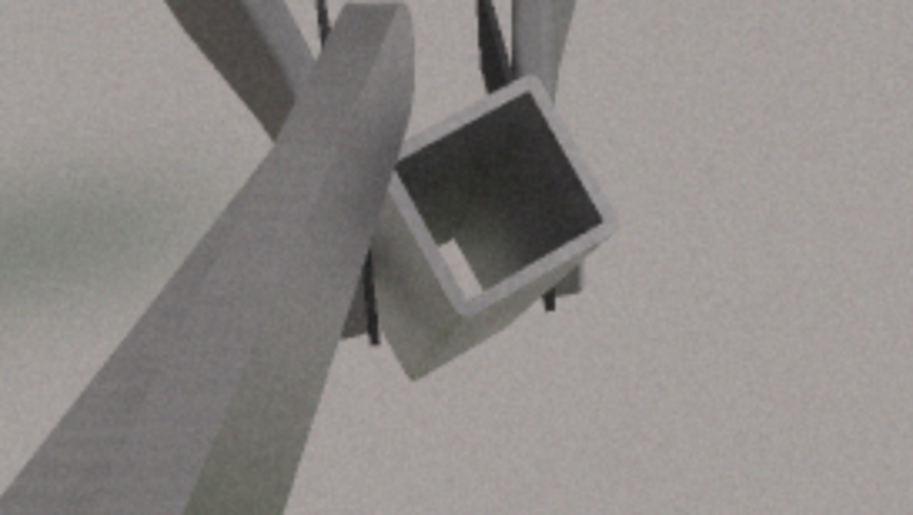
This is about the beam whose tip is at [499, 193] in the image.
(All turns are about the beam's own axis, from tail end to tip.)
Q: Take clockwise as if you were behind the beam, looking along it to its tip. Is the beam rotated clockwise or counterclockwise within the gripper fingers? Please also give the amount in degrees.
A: 20 degrees clockwise

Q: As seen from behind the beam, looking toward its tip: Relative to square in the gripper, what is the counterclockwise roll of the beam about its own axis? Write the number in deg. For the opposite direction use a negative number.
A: -20

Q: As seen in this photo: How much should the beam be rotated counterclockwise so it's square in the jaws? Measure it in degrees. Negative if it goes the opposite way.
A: -20

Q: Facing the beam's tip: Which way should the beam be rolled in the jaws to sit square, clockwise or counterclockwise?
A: Clockwise
